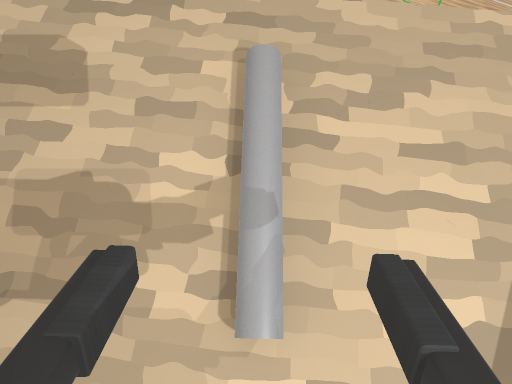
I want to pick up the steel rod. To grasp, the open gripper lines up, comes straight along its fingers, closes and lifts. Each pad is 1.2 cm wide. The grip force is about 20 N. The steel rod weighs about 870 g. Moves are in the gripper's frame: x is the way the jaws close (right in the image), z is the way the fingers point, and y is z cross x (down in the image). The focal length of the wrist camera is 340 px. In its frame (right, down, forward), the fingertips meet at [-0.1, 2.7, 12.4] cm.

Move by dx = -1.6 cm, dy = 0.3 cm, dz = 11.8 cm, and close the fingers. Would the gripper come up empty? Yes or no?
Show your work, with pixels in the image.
Open fingertips: [171, 163] and [294, 167]
Their height above the table: 0.7 cm
Way in: clear.
The fingers overlap it by 3.4 cm from their tips.
Width at the pads: 2.6 cm
Once gripped, the pads press on it head-on.
Weight: about 870 g
Center of mass: [261, 175]
The pads can hold that.
Answer: No
